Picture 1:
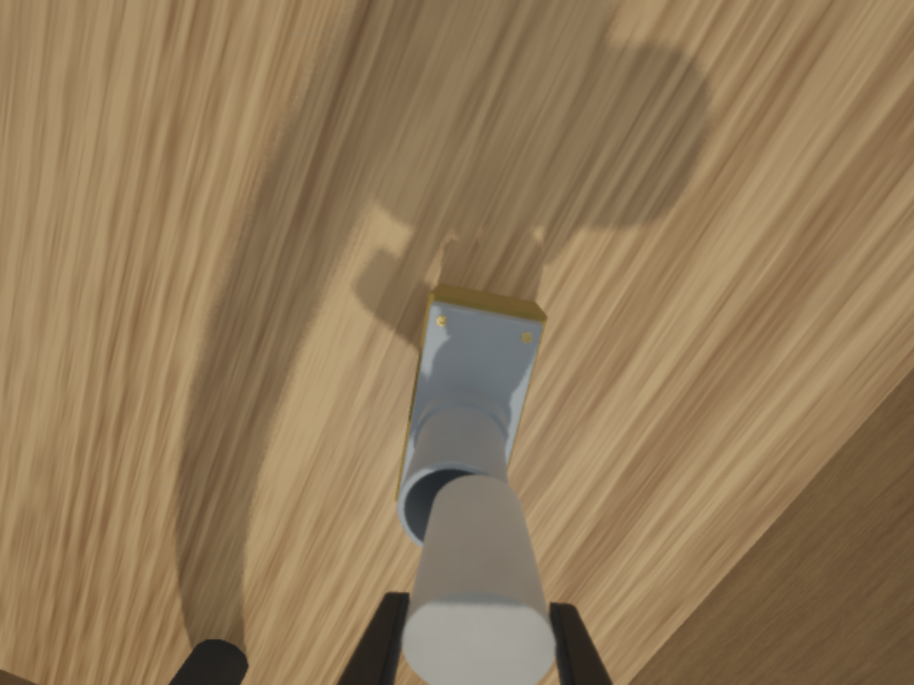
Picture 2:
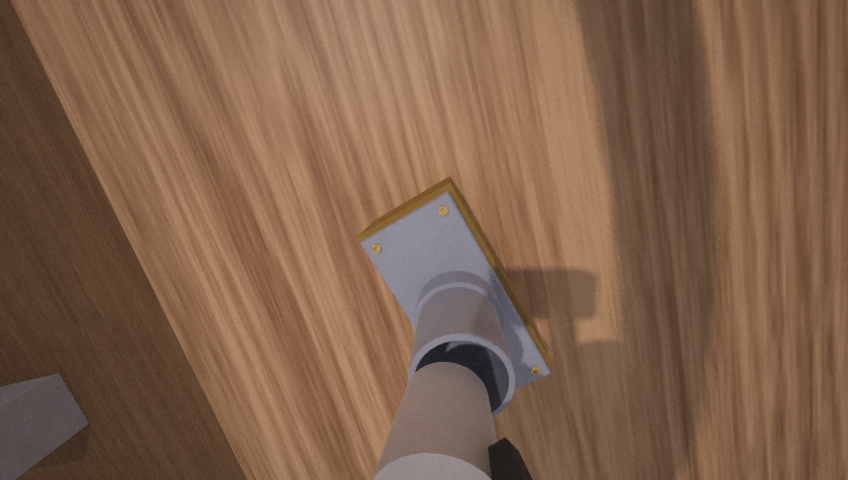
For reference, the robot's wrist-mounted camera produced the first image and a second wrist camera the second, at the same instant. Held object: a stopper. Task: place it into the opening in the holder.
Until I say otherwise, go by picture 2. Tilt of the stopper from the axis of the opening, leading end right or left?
right
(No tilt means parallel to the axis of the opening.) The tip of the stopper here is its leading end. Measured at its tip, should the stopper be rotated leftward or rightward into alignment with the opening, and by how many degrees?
Leftward, 3°
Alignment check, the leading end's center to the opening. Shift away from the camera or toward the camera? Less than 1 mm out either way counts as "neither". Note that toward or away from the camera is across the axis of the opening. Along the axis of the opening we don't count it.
toward
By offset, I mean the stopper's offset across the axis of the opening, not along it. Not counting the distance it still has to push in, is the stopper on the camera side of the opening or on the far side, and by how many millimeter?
On the far side, 5 mm.
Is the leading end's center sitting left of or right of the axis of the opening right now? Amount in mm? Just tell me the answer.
left, 5 mm
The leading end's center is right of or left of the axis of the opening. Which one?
left
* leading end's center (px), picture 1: (477, 512)
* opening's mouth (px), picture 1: (453, 512)
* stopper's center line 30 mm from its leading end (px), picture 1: (477, 618)
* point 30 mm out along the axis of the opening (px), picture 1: (441, 610)
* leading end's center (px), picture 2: (446, 398)
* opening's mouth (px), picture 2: (461, 382)
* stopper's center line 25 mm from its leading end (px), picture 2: (440, 467)
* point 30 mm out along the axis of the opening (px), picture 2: (465, 468)
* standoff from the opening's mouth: 1 mm
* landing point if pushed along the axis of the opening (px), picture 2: (446, 396)
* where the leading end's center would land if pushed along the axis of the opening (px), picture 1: (477, 510)
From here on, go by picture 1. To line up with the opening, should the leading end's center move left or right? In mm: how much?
left, 7 mm
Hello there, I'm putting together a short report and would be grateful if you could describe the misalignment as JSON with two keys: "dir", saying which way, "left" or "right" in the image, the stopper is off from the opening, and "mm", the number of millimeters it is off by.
{"dir": "right", "mm": 7}
